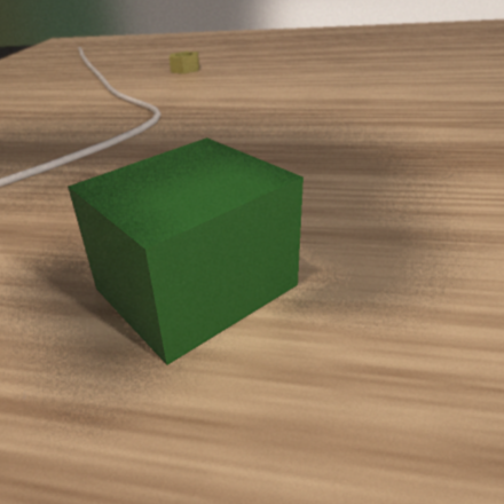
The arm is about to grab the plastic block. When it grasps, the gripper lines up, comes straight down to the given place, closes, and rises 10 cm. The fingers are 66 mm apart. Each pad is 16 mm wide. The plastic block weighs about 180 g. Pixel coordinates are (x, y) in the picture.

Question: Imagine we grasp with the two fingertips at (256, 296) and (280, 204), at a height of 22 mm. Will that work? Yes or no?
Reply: No
